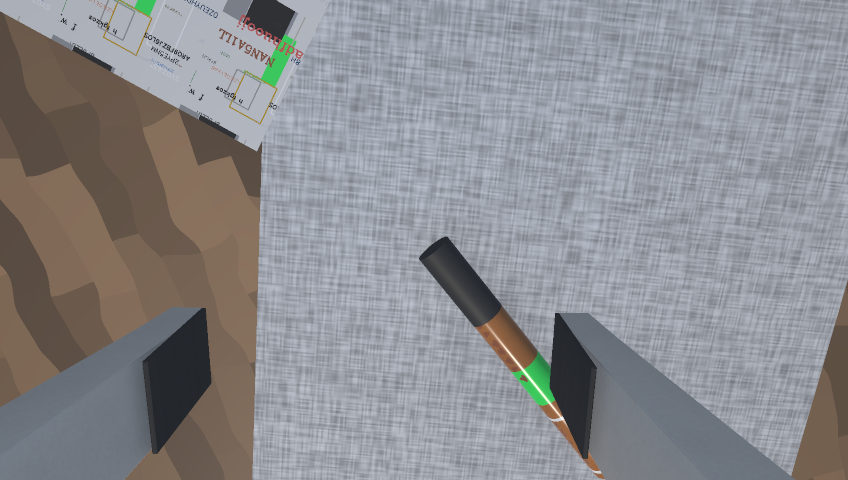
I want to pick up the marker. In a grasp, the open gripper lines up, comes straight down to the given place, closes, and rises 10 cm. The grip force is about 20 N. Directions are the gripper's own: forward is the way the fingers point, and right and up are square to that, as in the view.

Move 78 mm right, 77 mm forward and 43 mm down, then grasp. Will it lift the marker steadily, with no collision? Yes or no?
No

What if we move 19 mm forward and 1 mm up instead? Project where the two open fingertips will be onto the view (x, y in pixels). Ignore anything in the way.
(231, 317) and (538, 322)

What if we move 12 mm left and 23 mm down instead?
(174, 416) and (506, 420)

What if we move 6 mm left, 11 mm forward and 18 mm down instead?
(207, 384) and (520, 388)

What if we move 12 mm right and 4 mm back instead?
(247, 351) and (598, 356)

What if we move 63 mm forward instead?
(268, 280) and (514, 283)

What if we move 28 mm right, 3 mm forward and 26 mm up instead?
(307, 257) and (655, 262)

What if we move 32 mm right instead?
(321, 347) and (662, 352)

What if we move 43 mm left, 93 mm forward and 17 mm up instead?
(187, 223) and (409, 226)
